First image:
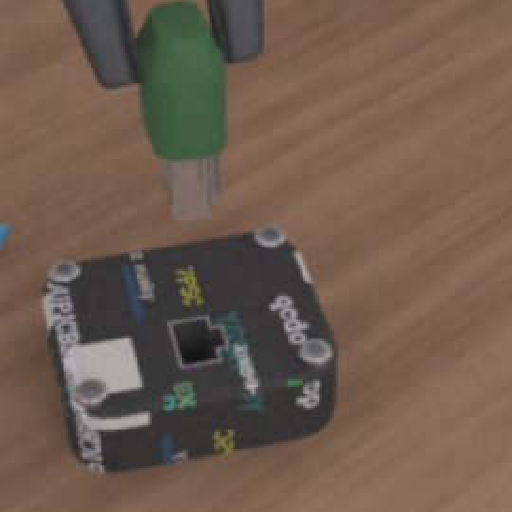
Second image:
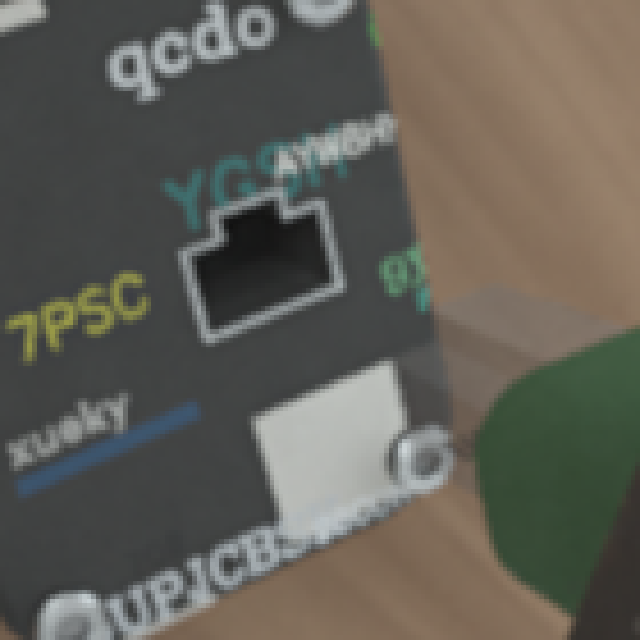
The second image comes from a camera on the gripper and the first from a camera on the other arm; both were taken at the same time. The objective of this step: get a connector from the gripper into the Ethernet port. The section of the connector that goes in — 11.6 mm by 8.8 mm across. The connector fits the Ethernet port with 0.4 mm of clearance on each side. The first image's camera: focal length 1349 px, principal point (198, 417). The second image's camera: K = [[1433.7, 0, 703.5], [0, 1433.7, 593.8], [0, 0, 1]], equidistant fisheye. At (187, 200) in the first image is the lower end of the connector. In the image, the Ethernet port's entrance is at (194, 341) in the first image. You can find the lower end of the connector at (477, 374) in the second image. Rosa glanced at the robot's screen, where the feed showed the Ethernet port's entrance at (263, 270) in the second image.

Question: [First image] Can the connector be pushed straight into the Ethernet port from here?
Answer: Yes. It's lined up and straight, so slide it straight in.
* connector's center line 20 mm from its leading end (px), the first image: (182, 105)
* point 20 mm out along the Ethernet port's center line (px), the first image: (190, 265)
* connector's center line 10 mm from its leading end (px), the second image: (564, 417)
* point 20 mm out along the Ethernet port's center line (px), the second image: (368, 322)
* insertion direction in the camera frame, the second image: [-0.63, -0.37, 0.69]
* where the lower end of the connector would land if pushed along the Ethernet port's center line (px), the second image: (265, 269)
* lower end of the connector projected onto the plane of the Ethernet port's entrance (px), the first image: (194, 342)
